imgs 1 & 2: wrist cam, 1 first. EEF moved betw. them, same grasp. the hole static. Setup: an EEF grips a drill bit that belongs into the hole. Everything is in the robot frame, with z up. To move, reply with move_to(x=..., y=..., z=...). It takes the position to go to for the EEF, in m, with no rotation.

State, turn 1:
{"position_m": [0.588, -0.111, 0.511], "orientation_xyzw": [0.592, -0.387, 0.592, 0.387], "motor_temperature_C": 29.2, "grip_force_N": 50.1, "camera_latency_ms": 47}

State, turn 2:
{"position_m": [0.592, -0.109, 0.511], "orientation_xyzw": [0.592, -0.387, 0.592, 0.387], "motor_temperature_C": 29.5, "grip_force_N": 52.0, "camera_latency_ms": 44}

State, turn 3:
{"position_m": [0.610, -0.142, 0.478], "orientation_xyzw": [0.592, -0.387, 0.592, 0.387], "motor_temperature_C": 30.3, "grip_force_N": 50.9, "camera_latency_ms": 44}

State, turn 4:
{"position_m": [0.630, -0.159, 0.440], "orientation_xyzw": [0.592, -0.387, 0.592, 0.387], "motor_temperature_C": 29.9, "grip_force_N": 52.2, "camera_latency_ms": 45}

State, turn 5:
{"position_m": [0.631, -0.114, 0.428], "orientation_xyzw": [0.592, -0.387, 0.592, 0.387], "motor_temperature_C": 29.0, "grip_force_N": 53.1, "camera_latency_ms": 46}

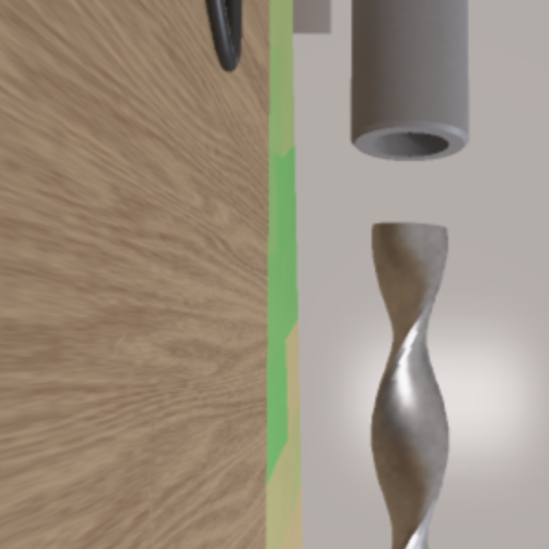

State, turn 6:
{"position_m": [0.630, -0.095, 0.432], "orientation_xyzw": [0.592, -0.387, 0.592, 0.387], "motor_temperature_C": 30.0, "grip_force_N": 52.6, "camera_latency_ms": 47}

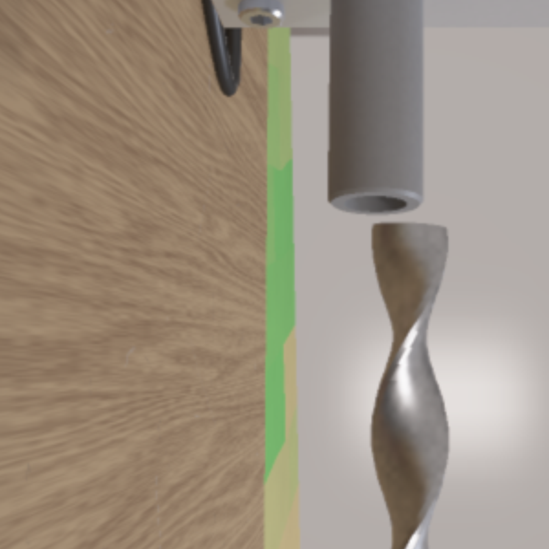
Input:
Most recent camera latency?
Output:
47 ms
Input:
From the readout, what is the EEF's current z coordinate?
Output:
0.432
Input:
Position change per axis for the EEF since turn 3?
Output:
[0.020, 0.047, -0.046]
